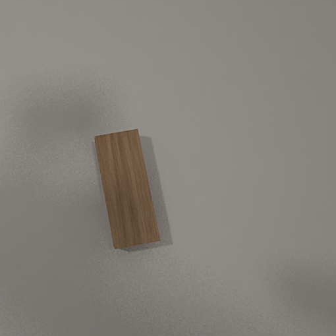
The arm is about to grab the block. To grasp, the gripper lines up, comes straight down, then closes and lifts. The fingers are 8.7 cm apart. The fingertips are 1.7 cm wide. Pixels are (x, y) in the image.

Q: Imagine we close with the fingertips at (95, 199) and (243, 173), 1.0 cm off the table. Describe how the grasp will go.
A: It's held firmly, and lifts cleanly.
